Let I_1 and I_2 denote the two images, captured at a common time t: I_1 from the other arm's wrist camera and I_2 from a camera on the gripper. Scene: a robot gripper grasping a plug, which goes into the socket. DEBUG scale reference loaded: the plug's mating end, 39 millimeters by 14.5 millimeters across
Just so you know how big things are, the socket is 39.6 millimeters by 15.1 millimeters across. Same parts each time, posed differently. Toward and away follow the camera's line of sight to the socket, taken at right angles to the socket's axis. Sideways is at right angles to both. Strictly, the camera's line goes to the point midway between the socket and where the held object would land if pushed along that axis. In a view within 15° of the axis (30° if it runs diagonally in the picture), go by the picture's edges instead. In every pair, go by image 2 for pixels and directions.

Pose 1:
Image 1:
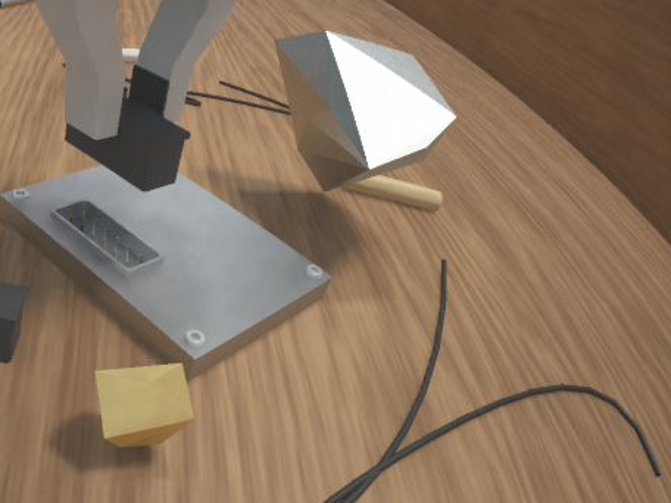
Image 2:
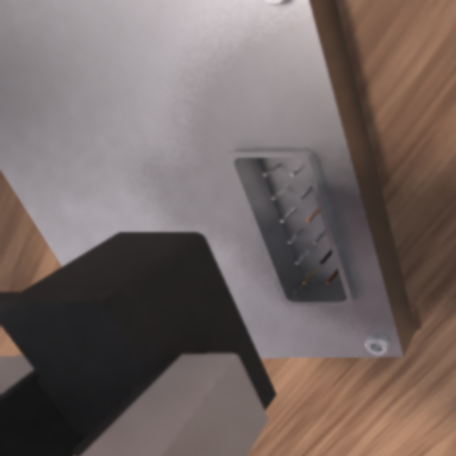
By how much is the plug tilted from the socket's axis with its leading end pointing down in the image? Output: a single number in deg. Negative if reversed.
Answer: 0

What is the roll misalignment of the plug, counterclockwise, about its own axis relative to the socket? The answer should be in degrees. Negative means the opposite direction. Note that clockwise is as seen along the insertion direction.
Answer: 0

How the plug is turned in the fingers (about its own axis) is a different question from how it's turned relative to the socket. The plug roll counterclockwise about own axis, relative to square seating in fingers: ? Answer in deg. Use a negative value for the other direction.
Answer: 0

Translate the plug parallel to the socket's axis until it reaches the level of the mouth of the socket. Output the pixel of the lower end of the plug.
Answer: (294, 235)

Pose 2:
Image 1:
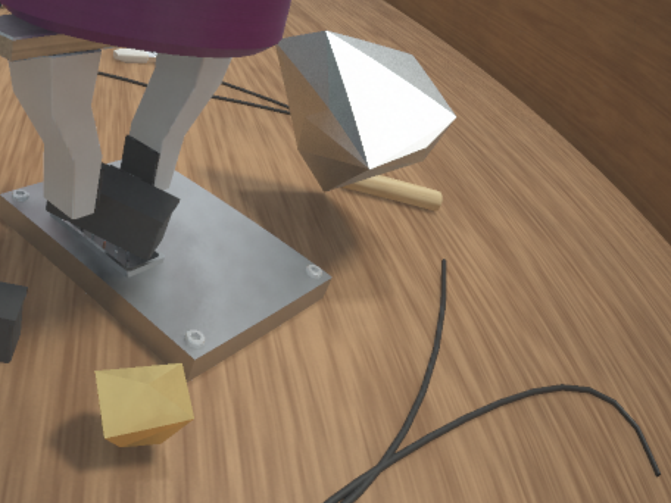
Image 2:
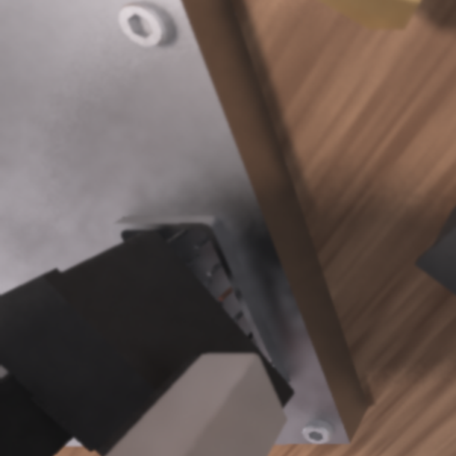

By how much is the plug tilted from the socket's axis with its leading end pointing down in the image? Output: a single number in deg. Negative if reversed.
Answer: 5

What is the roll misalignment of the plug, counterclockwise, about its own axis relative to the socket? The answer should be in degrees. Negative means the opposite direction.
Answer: 24

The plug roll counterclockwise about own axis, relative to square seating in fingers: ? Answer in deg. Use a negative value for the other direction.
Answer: 25

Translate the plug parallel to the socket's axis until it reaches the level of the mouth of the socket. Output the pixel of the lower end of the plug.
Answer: (216, 313)
